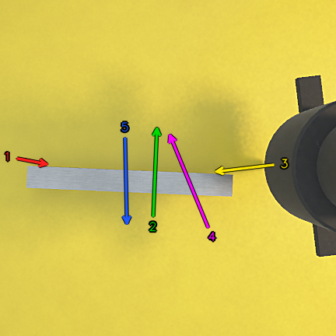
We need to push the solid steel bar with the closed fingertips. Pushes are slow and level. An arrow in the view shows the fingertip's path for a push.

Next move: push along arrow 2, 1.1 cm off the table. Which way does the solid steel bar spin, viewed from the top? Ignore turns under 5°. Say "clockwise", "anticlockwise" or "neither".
anticlockwise
